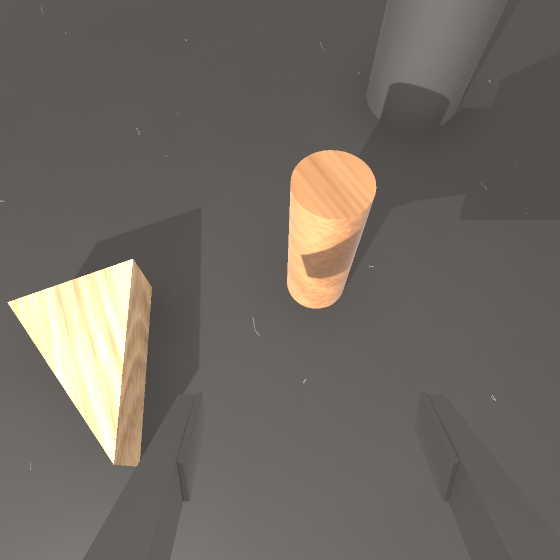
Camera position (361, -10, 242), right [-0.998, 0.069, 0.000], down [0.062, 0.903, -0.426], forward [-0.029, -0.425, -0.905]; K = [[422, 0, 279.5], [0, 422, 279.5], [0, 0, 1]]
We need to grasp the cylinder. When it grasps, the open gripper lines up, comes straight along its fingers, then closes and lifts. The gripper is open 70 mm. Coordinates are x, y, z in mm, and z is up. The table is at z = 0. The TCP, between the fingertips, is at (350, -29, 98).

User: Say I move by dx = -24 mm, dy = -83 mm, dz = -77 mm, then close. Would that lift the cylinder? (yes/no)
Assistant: yes
